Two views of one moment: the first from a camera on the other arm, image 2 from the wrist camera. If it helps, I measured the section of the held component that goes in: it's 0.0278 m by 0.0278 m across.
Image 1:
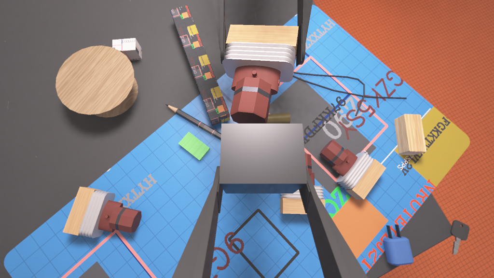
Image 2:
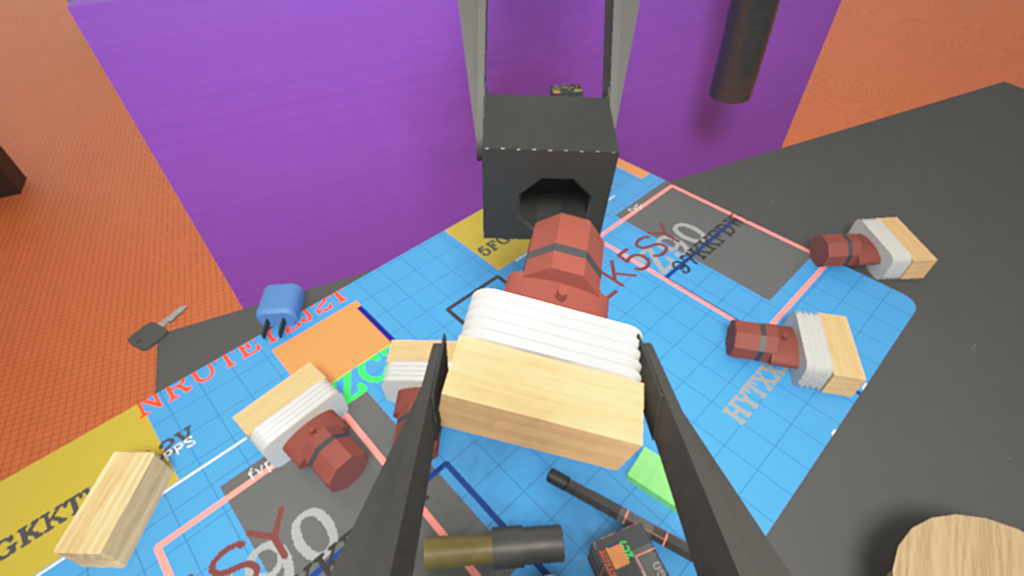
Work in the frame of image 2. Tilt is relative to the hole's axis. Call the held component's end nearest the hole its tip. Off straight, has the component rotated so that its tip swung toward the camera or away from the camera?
Away from the camera
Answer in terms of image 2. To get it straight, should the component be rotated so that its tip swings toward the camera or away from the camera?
Toward the camera
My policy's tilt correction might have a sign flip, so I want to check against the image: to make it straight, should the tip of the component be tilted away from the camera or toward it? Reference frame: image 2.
The tip should be tilted toward the camera.
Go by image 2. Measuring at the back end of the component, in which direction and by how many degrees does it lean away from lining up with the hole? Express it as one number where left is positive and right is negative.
+9.9°
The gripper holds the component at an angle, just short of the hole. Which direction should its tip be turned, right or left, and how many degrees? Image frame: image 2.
Left, 9.9 degrees
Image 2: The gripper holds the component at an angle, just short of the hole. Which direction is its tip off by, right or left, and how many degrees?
Right, 9.9 degrees
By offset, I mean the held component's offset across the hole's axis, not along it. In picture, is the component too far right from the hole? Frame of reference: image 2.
Yes
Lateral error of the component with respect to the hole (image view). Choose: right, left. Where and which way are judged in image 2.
Right
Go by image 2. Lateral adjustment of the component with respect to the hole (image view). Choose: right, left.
Left
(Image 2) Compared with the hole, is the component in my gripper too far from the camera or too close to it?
It's too far from the camera.
